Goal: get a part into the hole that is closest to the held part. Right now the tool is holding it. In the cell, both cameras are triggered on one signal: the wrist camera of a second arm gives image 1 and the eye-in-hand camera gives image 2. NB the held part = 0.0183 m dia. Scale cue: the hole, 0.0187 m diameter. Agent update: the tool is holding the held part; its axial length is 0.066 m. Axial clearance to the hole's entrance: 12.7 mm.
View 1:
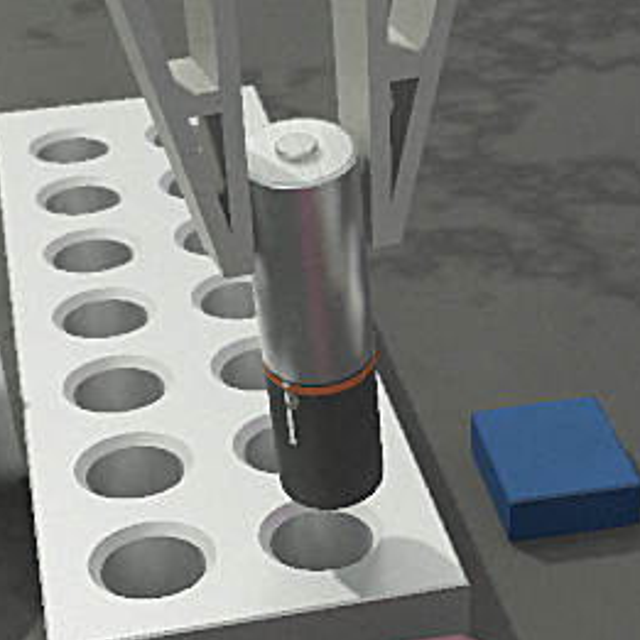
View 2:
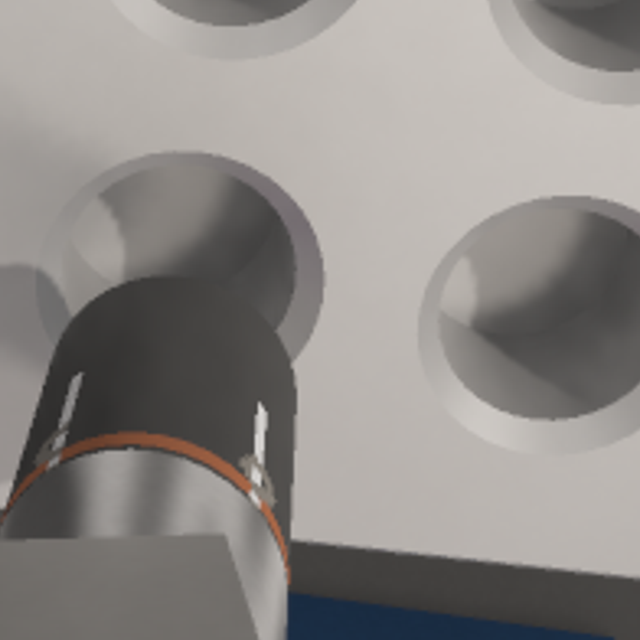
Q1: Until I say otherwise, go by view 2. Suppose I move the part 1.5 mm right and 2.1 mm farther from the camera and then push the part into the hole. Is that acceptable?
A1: Not yet. That move goes the wrong way. Tilt the part's tail end 7° right and 5° farther from the camera, pivoting on its tip. Shift the part 1.5 mm right and 2.1 mm closer to the camera. Then slide it straight in.
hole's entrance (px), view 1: (321, 531)
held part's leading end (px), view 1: (331, 475)
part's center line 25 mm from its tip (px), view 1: (319, 363)
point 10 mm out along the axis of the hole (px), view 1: (318, 486)
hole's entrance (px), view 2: (180, 284)
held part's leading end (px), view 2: (172, 390)
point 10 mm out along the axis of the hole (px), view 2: (187, 345)
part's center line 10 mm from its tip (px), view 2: (161, 452)
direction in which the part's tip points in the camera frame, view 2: [0.14, -0.20, 0.97]
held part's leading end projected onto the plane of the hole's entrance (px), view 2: (163, 311)
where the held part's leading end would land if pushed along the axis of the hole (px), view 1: (335, 533)

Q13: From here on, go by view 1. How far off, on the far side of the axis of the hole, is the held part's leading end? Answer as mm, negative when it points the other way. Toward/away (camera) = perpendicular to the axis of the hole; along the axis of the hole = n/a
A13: -0.6
